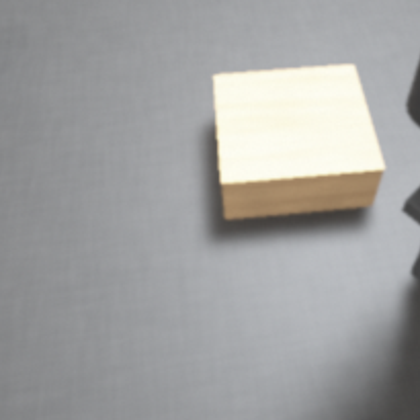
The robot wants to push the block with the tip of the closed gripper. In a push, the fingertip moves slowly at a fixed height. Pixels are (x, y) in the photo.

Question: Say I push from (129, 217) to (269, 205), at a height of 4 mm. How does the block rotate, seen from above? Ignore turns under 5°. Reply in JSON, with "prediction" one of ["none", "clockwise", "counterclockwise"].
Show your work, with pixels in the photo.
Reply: In the photo, it goes mostly right.
The center of mass is at (291, 139). Projected to the push's height, it's at (290, 153).
The push's line passes below the center of mass.
Pushing right, below the center of mass, turns it counterclockwise.
Answer: {"prediction": "counterclockwise"}
